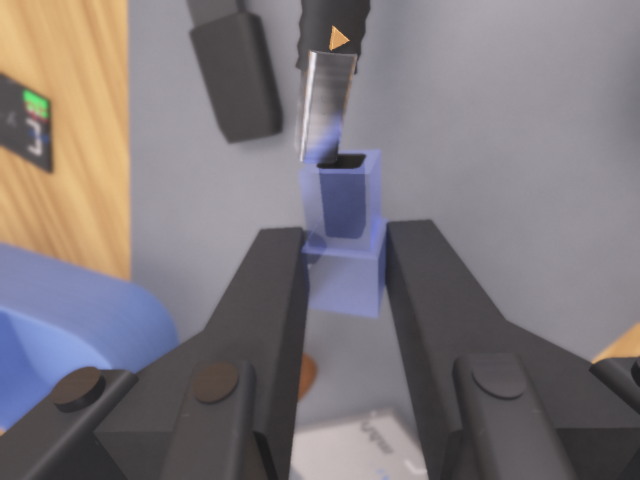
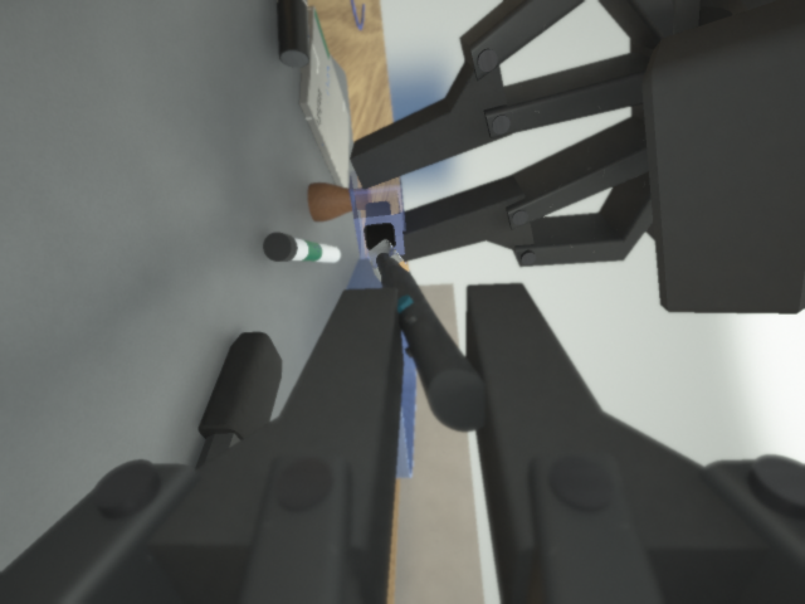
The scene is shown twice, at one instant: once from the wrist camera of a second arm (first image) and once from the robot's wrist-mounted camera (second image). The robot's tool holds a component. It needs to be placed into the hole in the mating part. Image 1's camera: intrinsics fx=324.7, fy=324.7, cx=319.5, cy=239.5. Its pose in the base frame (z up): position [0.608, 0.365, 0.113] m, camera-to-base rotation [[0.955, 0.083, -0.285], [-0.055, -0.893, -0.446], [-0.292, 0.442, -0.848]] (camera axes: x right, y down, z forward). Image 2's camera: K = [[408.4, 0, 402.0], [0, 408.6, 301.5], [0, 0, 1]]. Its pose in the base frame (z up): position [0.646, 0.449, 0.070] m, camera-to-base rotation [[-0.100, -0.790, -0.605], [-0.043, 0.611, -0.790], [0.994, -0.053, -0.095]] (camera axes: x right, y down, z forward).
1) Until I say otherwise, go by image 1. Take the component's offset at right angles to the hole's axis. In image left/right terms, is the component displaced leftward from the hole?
Yes
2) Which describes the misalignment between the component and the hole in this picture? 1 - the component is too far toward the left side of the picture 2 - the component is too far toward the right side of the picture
1
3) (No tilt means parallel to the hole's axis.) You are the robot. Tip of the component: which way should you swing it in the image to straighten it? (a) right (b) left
a
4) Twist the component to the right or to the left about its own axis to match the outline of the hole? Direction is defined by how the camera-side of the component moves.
left
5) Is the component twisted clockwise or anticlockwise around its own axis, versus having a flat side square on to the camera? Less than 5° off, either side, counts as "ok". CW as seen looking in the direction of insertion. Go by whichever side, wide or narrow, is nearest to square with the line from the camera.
anticlockwise
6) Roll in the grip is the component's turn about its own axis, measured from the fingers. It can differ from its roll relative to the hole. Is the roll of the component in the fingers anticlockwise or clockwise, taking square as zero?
anticlockwise
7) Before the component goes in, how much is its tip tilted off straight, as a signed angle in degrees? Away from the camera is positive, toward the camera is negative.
+12.3°
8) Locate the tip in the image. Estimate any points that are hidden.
(314, 153)
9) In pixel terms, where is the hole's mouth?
(341, 160)
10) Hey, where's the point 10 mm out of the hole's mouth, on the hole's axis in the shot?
(337, 102)
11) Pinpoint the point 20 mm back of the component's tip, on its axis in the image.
(332, 28)
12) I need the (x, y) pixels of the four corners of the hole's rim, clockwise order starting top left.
(327, 153), (365, 153), (357, 168), (316, 167)
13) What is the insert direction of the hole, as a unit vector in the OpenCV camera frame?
[0.10, 0.84, 0.53]
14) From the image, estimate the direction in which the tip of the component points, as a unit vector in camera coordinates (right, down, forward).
[-0.14, 0.71, 0.69]
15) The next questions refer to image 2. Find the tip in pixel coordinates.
(383, 255)
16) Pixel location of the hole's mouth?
(380, 237)
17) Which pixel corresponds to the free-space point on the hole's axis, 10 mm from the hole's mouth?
(381, 256)
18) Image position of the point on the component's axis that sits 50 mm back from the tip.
(422, 328)
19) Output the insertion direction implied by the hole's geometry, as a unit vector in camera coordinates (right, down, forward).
[-0.07, -0.61, 0.79]
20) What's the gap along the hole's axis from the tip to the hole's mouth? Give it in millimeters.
1.5 mm
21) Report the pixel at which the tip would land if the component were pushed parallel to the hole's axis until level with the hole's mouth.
(383, 252)
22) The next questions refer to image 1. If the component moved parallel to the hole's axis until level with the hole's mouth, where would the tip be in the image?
(315, 161)
